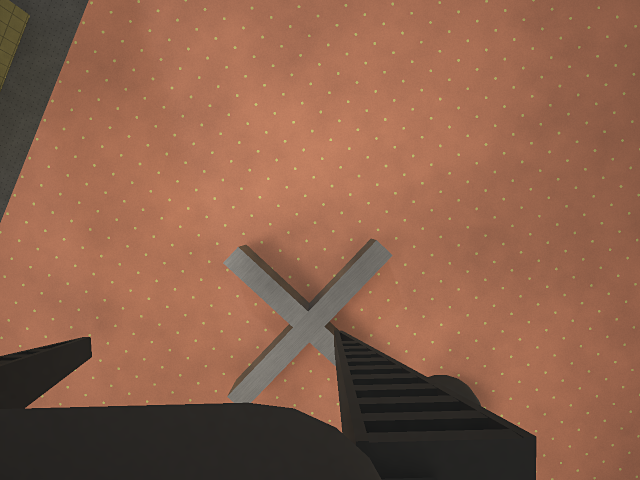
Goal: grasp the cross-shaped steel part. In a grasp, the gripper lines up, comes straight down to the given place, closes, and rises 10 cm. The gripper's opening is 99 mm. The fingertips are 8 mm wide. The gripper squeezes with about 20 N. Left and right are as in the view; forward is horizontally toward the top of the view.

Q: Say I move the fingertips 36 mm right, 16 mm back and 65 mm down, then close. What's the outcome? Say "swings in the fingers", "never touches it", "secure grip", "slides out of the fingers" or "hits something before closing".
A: secure grip

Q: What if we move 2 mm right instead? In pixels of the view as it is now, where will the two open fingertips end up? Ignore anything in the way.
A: (97, 346) and (340, 340)

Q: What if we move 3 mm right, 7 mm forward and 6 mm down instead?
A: (108, 325) and (339, 319)

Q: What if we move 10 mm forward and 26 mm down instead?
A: (133, 304) and (331, 299)
